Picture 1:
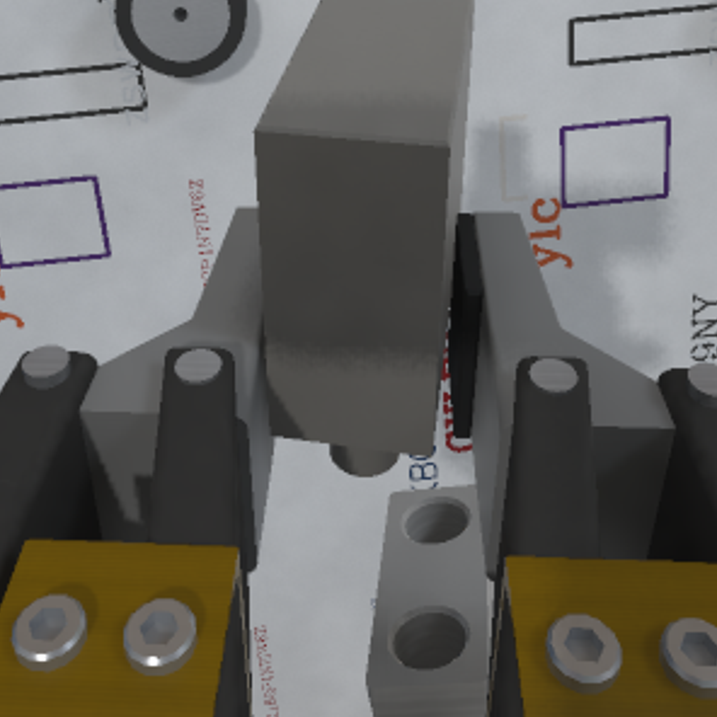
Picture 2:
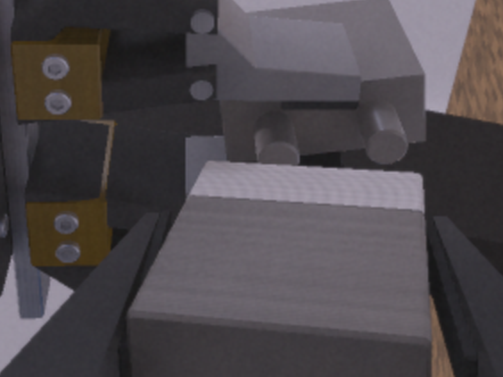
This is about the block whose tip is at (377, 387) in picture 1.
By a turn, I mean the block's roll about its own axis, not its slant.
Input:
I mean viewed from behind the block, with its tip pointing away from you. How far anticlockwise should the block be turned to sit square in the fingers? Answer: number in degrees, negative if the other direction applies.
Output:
7
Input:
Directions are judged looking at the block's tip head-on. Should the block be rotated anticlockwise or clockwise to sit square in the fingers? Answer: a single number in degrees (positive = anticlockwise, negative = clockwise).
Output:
-7
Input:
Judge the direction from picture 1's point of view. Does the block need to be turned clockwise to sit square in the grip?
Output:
no
